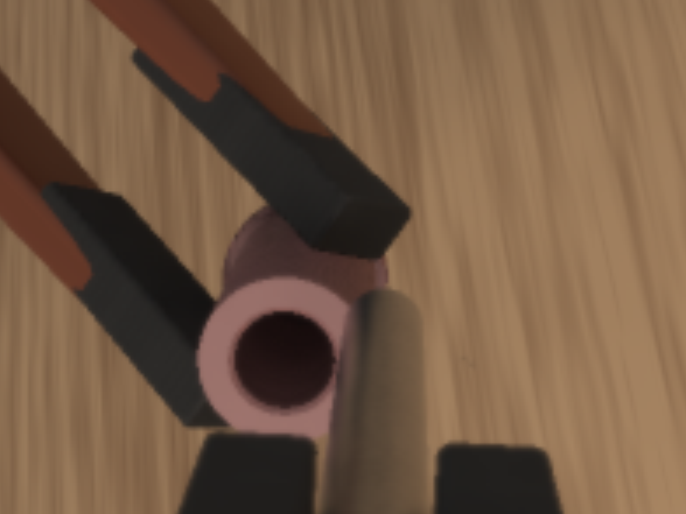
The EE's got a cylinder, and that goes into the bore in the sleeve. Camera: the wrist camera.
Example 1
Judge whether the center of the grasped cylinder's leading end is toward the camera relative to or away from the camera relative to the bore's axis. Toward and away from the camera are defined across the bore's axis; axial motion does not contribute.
toward

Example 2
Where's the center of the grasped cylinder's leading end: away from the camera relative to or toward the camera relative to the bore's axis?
toward

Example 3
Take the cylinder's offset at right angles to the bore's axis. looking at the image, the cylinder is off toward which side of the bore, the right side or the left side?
the right side

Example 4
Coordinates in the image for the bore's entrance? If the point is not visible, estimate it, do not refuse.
(284, 361)

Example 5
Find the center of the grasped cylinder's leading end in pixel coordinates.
(383, 327)

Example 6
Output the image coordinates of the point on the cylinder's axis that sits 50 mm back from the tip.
(374, 492)

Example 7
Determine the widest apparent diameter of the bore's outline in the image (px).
101 px

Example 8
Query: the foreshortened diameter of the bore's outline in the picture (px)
97 px

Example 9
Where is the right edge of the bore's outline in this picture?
(334, 369)

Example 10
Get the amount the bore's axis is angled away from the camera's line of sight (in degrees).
17 degrees

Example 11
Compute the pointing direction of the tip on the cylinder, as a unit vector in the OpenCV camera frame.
[-0.02, -0.18, 0.98]

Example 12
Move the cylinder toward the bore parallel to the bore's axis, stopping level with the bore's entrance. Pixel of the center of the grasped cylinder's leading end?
(384, 316)
